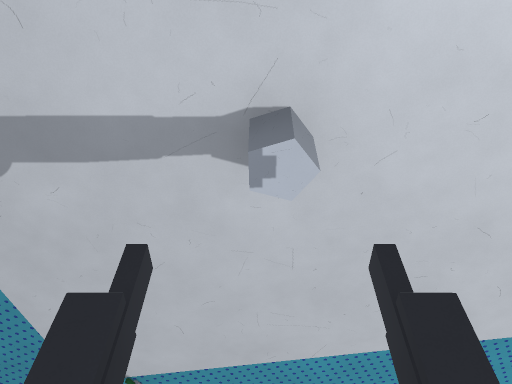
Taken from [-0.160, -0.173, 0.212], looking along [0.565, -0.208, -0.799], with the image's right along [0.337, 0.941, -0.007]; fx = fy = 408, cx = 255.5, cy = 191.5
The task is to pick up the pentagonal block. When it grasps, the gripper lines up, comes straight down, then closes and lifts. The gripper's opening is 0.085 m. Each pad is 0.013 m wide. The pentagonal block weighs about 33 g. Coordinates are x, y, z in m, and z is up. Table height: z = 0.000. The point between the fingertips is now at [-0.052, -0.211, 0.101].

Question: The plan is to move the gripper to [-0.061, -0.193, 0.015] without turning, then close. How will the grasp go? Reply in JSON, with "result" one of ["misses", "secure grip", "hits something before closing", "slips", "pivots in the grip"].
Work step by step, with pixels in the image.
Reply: Open fingertips: [205, 120] and [365, 120]
Their height above the table: 0.015 m
Way in: clear.
The fingers overlap it by 0.021 m from their tips.
Width at the pads: 0.028 m
Once gripped, the pads press on it about 20° from head-on.
Weight: about 33 g
Center of mass: [279, 153], 0.016 m horizontally from the middle of where it's gripped
The pads can hold that.
Answer: {"result": "secure grip"}

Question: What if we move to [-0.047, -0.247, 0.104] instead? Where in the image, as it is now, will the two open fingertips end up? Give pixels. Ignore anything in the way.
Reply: [77, 290] and [286, 290]
